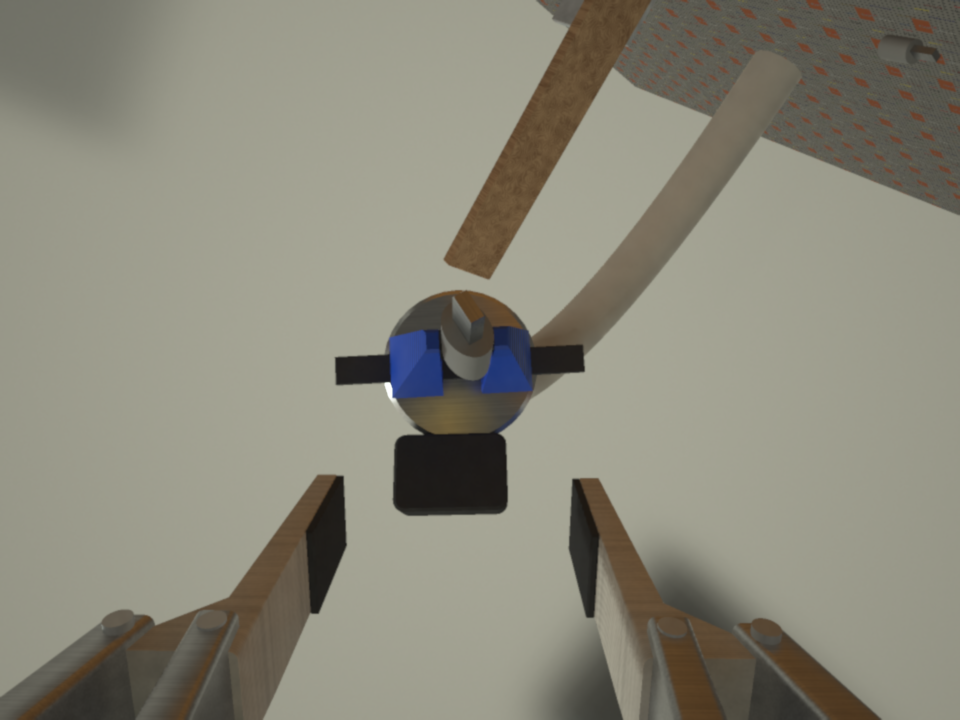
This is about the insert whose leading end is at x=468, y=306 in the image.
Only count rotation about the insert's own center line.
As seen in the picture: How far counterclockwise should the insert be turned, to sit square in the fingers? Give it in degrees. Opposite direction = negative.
-28
